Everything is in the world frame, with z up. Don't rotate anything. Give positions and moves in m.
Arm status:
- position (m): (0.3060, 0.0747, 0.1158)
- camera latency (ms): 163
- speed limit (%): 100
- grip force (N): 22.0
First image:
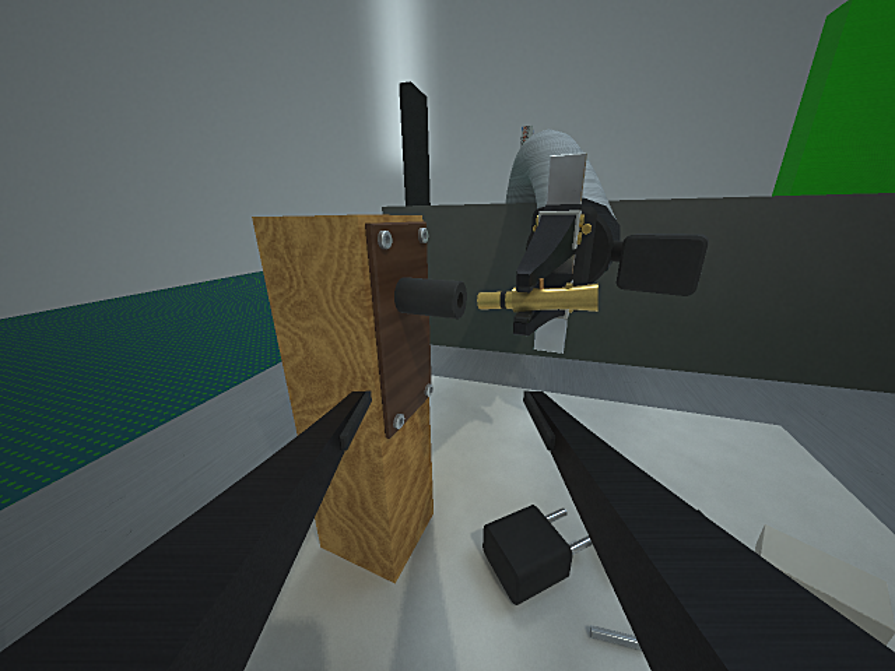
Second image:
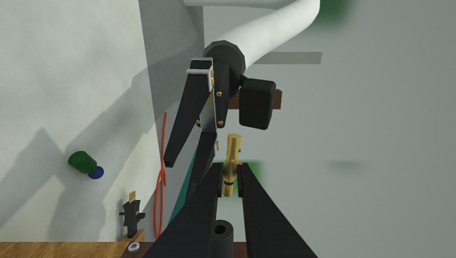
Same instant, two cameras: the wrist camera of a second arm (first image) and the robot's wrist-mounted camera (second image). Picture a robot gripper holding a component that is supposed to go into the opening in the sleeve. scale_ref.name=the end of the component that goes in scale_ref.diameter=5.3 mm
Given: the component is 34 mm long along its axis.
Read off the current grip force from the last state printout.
22.0 N
